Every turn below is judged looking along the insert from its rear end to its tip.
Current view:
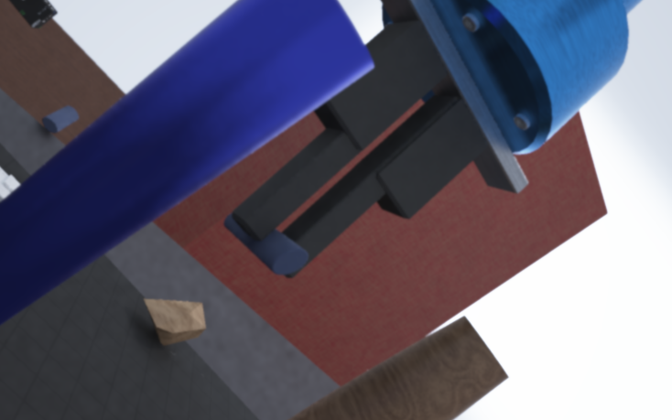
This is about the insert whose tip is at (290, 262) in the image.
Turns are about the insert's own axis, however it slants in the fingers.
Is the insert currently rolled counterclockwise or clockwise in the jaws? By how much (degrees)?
counterclockwise, 19°

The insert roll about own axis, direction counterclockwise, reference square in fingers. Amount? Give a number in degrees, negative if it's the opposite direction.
19
